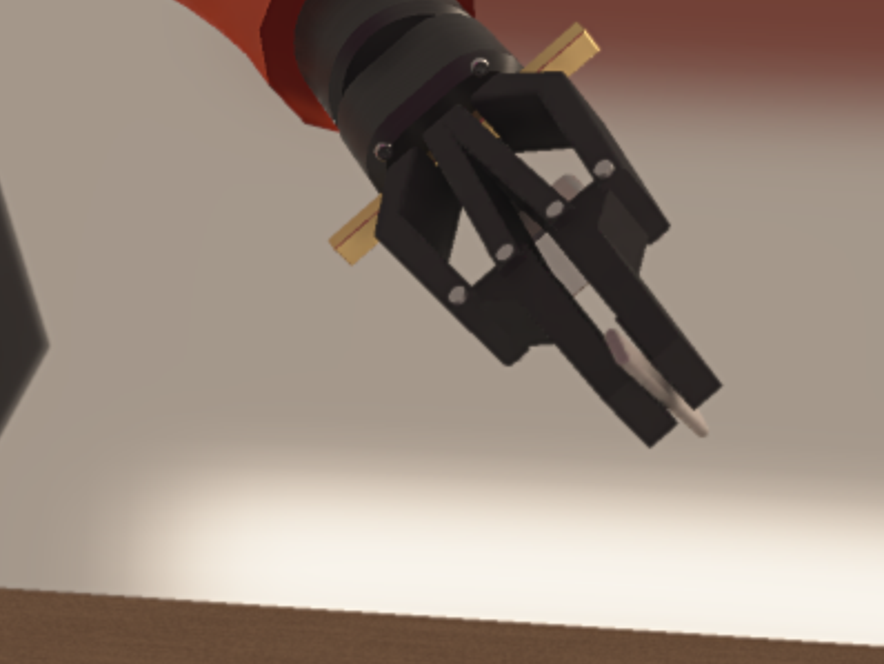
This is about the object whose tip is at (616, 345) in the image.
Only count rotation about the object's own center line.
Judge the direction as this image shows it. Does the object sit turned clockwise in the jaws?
Yes
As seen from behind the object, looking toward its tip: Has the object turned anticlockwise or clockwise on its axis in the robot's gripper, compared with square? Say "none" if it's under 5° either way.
Anticlockwise
